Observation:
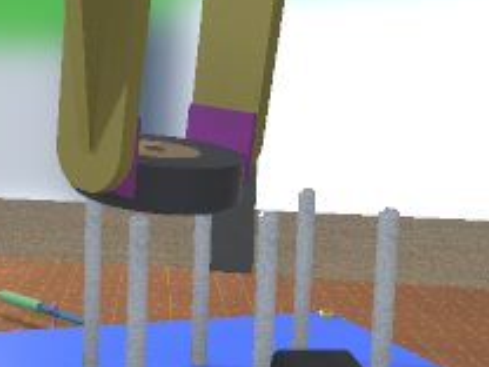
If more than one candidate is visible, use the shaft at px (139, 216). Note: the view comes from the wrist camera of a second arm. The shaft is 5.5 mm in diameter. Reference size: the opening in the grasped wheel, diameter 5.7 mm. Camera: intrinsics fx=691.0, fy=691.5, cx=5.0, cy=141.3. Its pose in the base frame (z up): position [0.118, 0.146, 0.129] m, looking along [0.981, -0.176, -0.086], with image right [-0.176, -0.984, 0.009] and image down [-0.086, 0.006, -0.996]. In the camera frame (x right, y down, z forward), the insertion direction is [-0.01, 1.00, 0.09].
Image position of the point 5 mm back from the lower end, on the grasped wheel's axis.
[154, 169]
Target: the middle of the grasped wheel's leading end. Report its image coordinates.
[152, 191]
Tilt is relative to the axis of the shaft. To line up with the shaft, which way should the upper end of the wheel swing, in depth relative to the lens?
Away from the lens
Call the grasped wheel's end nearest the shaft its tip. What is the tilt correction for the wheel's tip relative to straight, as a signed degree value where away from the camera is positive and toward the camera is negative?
-5°
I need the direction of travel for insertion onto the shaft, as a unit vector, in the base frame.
[0.00, 0.00, -1.00]
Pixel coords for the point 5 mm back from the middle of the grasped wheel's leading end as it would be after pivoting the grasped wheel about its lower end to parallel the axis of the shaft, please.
[153, 169]
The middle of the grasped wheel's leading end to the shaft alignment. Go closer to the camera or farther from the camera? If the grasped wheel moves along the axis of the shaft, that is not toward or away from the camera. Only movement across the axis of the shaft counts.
Farther
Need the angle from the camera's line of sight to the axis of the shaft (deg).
79 deg
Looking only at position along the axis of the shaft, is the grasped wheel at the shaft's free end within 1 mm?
No
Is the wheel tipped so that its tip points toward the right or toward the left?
Its tip points toward the left.
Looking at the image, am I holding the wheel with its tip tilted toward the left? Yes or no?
Yes
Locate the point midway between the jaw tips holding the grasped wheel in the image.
[160, 180]
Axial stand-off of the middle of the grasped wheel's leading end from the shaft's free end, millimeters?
13.0 mm
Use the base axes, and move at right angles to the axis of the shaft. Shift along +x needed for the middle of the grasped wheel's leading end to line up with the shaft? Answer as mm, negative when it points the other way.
37.2
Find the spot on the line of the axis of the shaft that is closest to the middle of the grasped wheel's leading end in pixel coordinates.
[140, 170]
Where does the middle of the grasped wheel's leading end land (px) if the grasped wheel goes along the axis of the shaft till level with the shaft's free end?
[150, 249]
